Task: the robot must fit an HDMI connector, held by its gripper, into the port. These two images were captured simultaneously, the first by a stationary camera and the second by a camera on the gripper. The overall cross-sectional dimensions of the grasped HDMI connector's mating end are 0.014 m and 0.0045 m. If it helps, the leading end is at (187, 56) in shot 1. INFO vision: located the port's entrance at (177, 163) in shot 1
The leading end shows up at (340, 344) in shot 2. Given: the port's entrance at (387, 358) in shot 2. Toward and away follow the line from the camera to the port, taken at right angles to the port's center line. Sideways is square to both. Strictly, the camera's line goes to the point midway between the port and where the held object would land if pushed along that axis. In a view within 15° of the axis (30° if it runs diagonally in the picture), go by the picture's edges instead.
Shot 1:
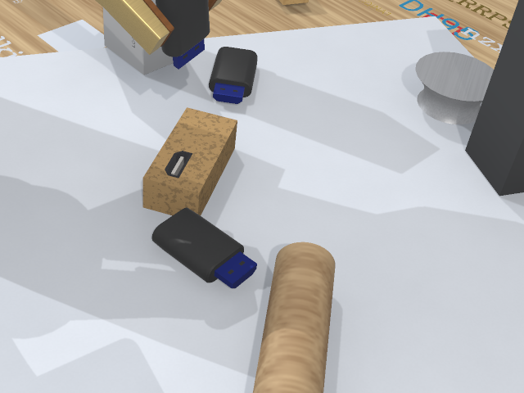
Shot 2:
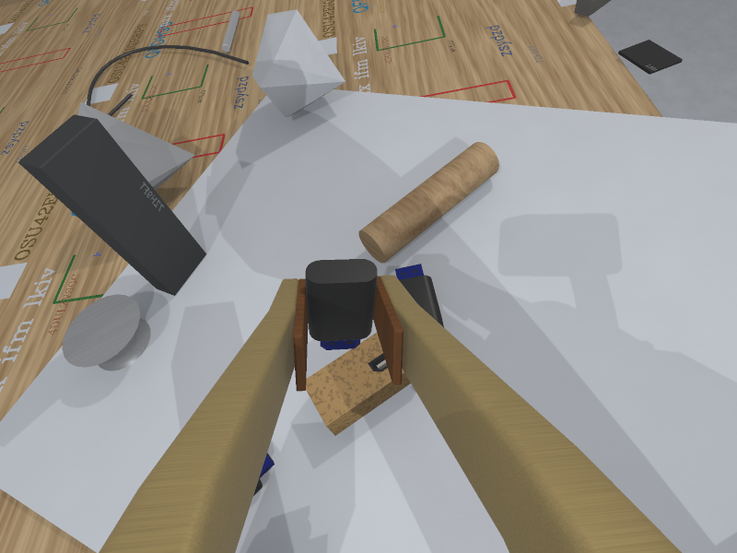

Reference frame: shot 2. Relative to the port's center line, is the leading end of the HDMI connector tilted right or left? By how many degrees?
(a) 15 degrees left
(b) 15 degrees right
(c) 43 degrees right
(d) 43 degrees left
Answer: a
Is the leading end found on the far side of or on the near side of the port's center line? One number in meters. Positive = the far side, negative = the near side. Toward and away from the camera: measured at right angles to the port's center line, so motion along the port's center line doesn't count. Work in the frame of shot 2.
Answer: -0.0057
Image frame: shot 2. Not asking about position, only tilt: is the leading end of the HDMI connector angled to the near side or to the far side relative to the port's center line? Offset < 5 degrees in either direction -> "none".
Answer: none
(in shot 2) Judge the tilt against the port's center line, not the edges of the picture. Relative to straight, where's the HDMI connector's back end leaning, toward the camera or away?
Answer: It's leaning away from the camera.
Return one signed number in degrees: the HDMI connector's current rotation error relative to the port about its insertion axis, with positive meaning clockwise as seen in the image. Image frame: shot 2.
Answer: 26
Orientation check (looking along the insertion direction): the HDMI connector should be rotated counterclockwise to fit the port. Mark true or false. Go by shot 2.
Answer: True
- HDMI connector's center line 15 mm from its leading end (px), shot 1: (185, 28)
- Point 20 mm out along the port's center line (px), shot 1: (179, 123)
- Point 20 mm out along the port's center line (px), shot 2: (380, 339)
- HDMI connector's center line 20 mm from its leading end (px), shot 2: (340, 309)
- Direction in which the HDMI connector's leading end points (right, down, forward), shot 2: [-0.06, 0.67, 0.74]
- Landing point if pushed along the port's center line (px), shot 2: (361, 384)
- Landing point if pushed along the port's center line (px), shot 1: (184, 139)
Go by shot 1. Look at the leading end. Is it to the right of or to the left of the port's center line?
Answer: Right
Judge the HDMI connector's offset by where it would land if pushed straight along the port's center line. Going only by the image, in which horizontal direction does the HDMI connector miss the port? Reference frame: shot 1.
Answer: Rightward
